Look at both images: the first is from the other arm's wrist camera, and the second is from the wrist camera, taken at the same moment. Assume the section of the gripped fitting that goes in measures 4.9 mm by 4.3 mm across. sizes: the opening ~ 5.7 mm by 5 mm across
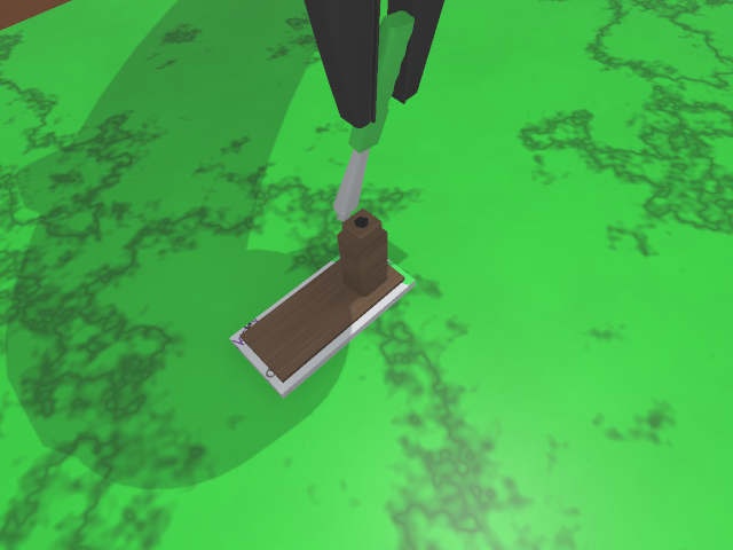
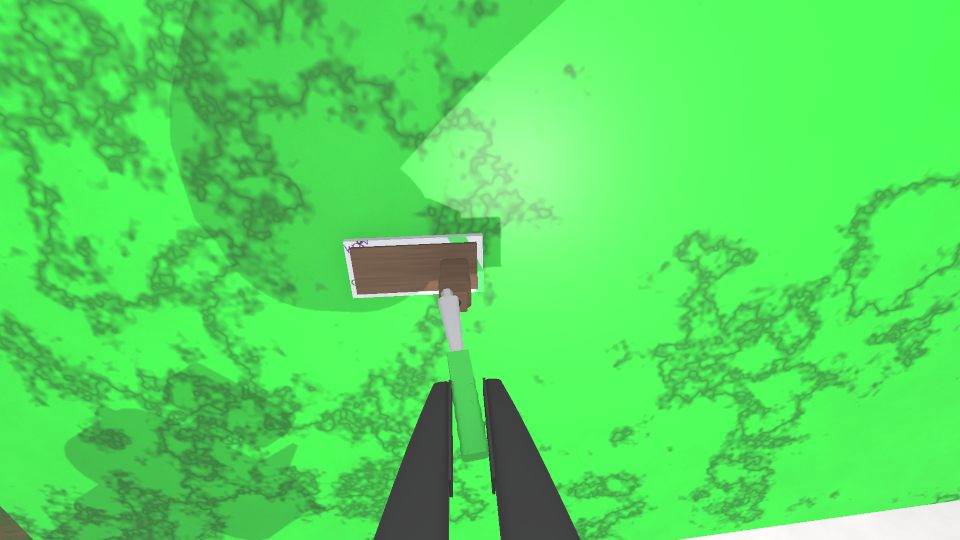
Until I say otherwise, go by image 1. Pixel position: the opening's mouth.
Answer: [361, 222]

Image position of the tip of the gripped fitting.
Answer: [342, 216]

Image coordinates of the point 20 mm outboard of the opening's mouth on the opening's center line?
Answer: [359, 179]

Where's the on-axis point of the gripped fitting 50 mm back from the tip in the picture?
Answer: [375, 100]

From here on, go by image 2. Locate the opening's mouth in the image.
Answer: [455, 303]

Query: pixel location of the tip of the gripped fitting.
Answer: [446, 292]

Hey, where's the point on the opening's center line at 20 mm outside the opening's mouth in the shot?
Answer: [455, 328]

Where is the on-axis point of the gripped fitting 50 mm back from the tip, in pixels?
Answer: [464, 390]

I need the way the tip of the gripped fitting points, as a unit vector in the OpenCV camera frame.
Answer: [-0.18, -0.61, 0.77]

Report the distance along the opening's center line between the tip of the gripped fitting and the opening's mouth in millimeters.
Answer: 1.1 mm

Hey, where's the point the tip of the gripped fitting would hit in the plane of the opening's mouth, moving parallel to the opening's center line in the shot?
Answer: [446, 291]

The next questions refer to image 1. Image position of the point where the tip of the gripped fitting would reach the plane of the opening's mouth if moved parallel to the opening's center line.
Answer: [342, 218]

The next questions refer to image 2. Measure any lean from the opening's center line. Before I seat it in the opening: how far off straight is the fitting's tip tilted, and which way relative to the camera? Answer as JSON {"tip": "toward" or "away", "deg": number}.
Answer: {"tip": "toward", "deg": 13}

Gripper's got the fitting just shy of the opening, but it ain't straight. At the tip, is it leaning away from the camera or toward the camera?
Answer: Toward

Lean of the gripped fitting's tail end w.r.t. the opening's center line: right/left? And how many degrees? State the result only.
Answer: right, 7 degrees

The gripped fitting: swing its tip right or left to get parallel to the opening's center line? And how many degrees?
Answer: right, 7 degrees

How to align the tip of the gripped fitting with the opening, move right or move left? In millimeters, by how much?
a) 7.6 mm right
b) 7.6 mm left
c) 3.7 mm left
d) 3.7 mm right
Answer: d

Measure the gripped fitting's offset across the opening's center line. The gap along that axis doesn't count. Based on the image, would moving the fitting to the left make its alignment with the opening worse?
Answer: Yes

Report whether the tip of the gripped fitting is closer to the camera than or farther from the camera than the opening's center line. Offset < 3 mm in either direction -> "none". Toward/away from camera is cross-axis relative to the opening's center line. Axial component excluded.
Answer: closer

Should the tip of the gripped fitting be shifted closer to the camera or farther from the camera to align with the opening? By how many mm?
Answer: farther, 5.9 mm

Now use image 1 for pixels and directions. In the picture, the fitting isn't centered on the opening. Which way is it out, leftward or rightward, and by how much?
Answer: Leftward, 6.5 mm

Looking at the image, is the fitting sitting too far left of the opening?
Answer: Yes
